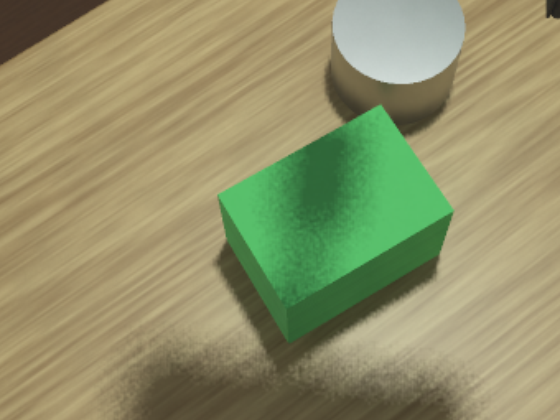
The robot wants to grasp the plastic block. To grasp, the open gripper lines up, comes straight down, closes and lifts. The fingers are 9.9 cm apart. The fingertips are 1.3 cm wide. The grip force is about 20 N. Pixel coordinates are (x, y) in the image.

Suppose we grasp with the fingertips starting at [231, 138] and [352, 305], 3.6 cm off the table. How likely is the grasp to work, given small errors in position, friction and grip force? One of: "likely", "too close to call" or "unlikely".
likely
